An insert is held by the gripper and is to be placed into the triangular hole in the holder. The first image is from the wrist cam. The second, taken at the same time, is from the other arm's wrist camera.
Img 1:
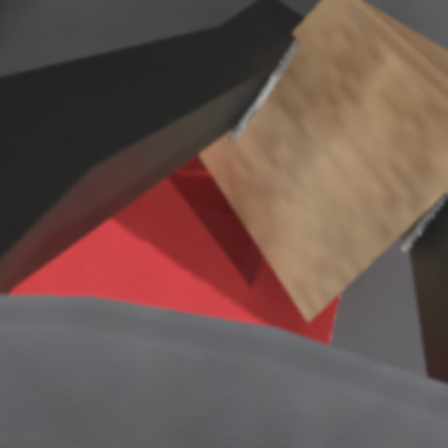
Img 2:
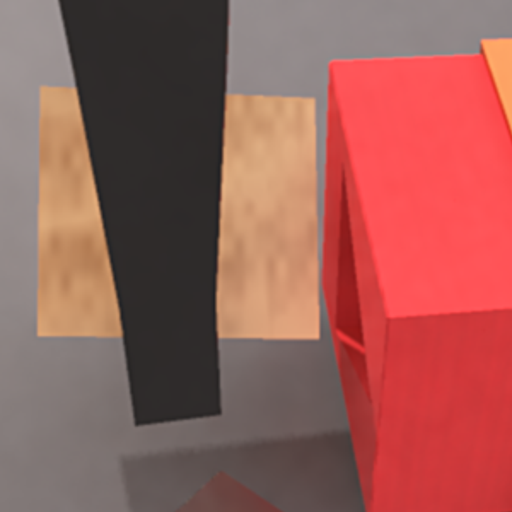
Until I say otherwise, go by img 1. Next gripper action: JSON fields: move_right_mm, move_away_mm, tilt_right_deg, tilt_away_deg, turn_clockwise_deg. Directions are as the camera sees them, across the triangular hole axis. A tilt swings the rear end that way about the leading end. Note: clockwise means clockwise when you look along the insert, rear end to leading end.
{"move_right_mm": -11.8, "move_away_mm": 2.2, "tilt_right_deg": -5, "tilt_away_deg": 3, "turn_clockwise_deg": 0}
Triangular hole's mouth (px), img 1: (228, 195)
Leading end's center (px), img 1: (284, 218)
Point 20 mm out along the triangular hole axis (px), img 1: (284, 124)
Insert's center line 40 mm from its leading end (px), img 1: (415, 85)
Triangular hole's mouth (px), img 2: (348, 297)
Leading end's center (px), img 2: (310, 237)
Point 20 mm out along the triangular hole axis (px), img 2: (232, 306)
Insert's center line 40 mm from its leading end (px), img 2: (74, 232)
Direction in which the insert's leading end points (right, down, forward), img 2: [0.98, 0.00, 0.19]
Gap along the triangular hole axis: 5.2 mm
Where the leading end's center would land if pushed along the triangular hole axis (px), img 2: (339, 235)
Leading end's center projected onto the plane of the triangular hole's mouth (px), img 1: (269, 236)
